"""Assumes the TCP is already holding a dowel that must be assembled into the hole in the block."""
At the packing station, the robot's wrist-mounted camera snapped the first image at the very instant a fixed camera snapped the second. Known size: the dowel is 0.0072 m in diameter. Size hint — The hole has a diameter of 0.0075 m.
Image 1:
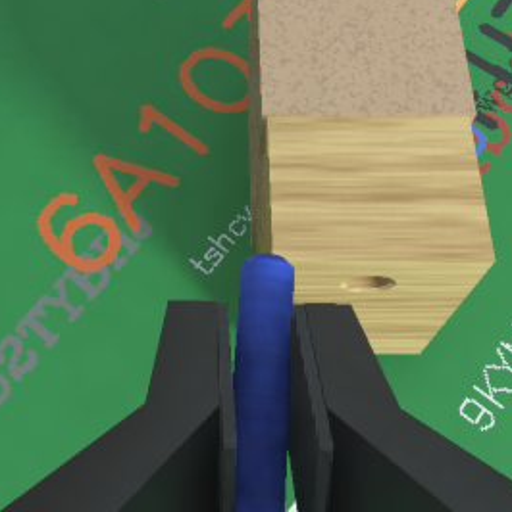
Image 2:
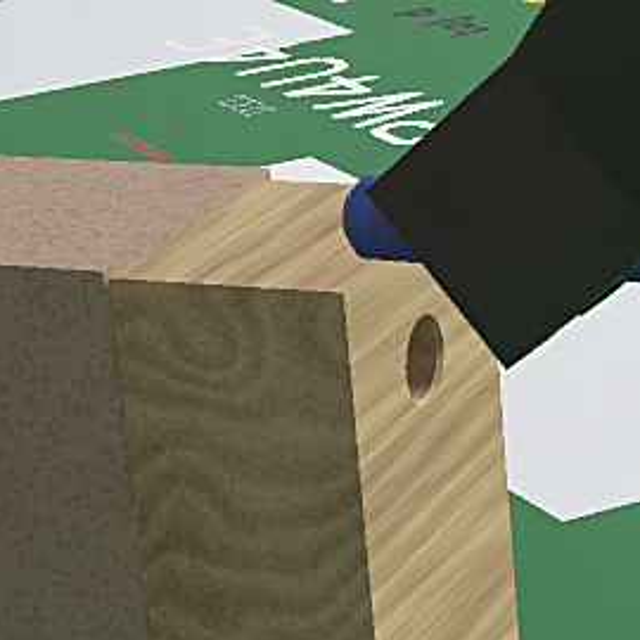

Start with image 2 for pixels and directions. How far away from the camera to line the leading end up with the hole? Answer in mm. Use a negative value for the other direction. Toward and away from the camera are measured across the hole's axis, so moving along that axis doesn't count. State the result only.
21.6
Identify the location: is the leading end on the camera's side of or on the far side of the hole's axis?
camera's side
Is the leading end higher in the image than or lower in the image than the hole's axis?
higher
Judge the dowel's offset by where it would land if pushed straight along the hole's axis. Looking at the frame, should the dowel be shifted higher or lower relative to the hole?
Lower
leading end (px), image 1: (268, 259)
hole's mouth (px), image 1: (368, 284)
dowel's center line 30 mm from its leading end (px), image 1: (254, 504)
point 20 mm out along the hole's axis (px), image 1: (381, 422)
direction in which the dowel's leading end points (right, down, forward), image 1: [0.11, -0.84, 0.53]
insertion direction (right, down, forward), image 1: [0.02, -0.85, 0.53]
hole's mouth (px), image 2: (425, 360)
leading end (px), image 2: (356, 215)
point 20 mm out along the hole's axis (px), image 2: (627, 374)
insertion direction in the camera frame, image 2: [-0.91, -0.10, 0.39]
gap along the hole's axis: 2.4 mm
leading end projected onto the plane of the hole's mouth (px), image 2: (330, 214)
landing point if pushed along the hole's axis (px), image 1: (267, 242)
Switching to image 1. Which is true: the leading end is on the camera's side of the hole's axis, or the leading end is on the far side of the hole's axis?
camera's side
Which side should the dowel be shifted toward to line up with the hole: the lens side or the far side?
the far side
